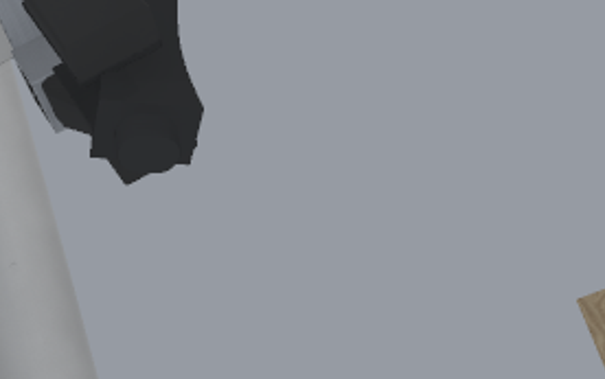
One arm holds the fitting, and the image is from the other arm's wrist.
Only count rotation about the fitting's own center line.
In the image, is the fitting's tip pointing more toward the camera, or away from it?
toward
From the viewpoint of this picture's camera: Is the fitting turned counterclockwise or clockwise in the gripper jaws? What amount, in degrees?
clockwise, 27°
